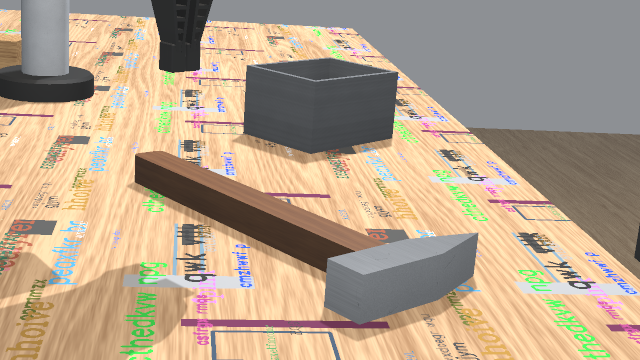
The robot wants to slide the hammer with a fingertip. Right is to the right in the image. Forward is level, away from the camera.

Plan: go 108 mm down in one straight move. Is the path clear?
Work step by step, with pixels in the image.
Path of the gripper's tip: (179, 69) to (173, 247)
Height above the table: 97 mm to -11 mm
After 97 mm, a finger hits the table at (192, 230).
Answer: No.
